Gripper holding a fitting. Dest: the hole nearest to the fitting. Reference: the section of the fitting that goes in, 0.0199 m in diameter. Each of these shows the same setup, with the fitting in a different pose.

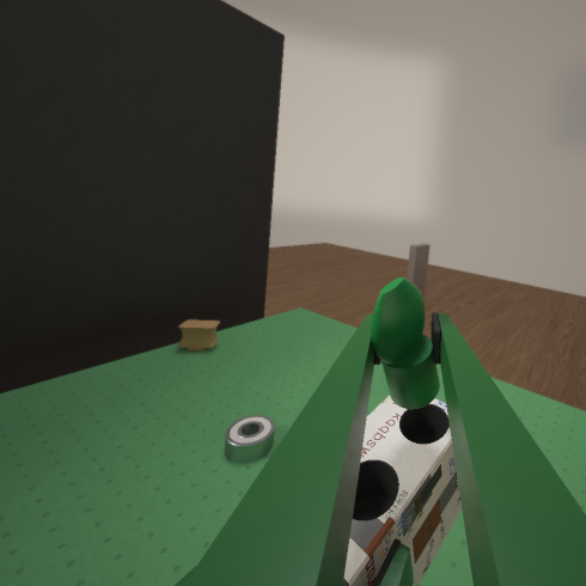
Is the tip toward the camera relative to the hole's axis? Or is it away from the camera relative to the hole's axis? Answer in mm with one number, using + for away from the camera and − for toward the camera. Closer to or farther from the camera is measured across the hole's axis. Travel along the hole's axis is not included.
-6.0

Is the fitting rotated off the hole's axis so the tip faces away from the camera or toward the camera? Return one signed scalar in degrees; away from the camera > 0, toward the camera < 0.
4

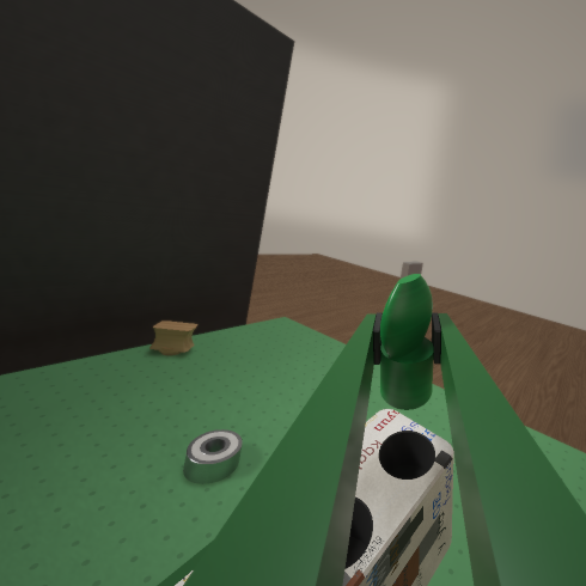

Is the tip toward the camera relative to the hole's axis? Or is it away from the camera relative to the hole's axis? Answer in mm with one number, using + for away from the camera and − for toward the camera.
7.8

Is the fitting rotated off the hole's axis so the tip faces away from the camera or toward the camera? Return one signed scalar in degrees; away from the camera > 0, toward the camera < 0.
1
